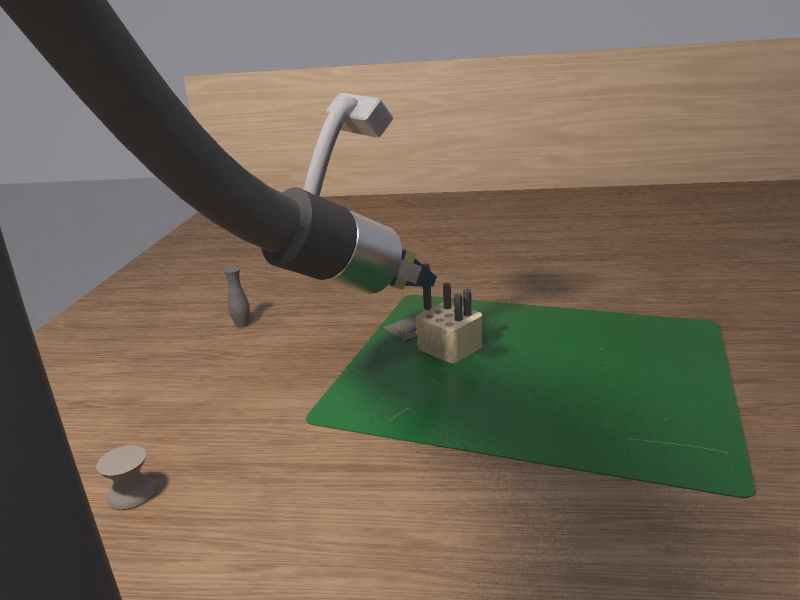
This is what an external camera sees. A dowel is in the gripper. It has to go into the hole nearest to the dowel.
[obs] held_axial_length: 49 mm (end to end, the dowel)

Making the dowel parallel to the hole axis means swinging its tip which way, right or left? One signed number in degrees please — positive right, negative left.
0

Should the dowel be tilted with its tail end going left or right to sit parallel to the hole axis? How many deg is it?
0°

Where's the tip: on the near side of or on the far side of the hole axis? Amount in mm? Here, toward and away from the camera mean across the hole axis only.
Hard to tell from this view: somewhere between 4 mm to the near side and 7 mm to the far side. I'd look again from closer, or from another side.

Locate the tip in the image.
(427, 310)

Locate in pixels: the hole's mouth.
(429, 316)

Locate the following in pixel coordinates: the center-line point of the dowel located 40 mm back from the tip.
(425, 273)

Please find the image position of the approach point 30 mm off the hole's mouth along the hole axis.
(428, 289)

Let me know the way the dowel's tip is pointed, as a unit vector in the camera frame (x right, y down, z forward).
[0.07, 0.92, 0.38]

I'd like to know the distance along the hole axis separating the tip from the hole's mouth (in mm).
8 mm

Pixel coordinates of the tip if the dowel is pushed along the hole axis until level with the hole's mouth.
(428, 317)
